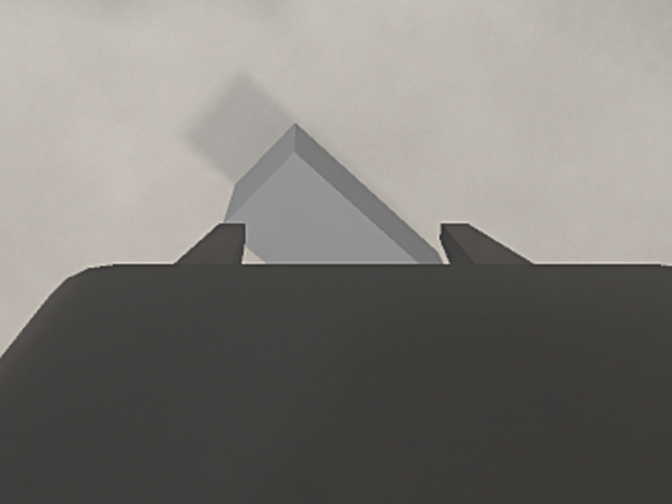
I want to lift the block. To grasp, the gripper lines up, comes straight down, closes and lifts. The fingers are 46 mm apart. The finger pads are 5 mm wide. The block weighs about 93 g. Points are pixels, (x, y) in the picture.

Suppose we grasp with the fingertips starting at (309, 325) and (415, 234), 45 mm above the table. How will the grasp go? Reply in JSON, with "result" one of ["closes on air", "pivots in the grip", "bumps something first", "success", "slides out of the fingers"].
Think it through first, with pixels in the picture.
Way in: clear.
Between the pads: nothing. They close 7 mm short of it.
Answer: {"result": "closes on air"}
